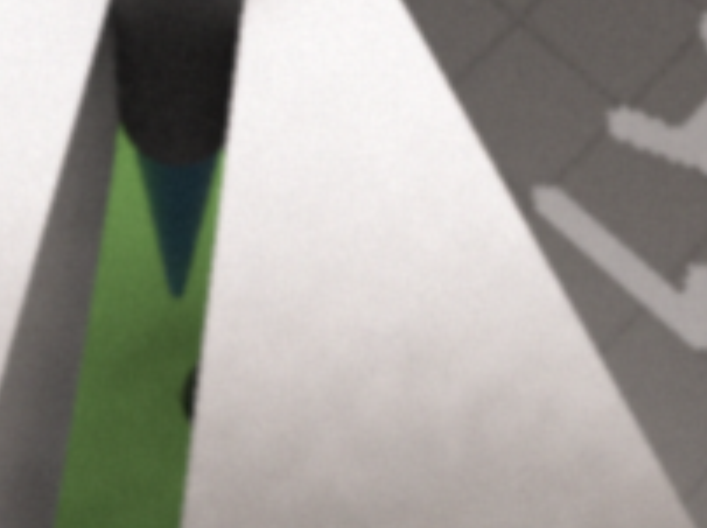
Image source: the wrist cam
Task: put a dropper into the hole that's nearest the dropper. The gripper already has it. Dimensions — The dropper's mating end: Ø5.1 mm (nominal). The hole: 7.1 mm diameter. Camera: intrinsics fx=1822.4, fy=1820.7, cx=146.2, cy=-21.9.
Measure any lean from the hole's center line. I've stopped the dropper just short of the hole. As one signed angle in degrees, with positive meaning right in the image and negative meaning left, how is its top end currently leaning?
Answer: 2.4°

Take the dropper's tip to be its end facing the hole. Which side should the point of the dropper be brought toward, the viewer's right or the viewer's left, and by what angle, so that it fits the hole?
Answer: The viewer's right, 2.4°

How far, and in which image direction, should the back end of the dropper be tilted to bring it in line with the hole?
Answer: 2.4° to the left

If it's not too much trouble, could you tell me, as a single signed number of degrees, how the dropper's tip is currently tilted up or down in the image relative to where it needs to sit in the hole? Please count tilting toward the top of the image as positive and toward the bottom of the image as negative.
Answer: -2.9°

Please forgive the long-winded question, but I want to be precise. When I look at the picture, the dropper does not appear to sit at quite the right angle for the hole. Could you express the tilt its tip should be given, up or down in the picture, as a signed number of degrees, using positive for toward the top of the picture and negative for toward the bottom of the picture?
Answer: +2.9°

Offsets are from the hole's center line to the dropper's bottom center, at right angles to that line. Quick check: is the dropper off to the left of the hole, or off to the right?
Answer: It's off to the left.

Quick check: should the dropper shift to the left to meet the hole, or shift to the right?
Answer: It should shift to the right.

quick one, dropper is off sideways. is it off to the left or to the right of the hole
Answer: to the left
